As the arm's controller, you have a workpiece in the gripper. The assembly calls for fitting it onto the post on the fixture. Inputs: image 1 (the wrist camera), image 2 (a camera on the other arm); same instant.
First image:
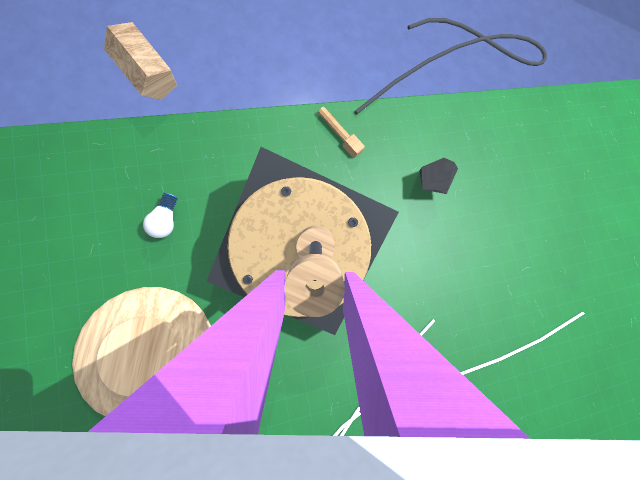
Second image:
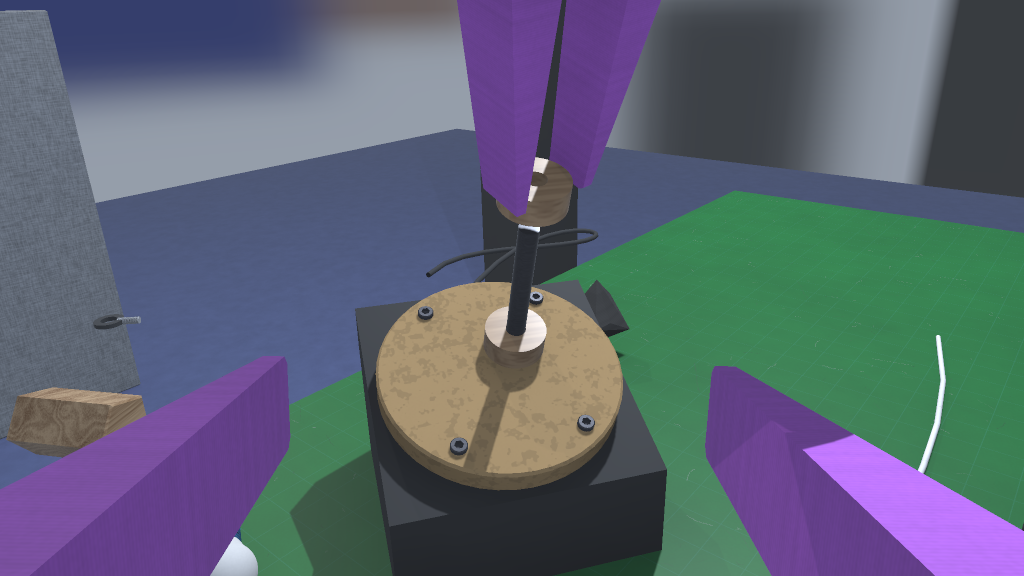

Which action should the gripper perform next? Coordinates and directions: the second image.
It's lined up and straight, so guide it straight on.
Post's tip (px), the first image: [315, 273]
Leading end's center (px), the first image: [314, 280]
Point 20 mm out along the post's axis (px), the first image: [314, 289]
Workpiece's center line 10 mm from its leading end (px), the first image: [314, 289]
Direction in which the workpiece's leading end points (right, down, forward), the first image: [-0.01, -0.21, 0.98]
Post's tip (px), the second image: [529, 227]
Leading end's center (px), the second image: [532, 204]
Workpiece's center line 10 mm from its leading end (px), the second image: [535, 179]
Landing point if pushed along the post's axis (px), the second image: [529, 227]
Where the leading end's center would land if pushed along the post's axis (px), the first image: [315, 273]
